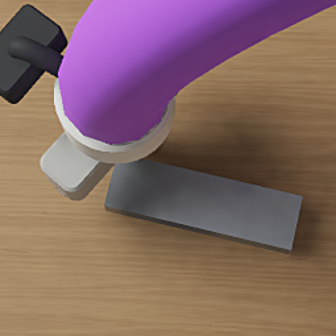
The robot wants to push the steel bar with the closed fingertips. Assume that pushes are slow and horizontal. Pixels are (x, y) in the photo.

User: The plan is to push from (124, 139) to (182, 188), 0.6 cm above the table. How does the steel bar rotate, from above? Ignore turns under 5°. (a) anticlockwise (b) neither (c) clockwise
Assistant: a
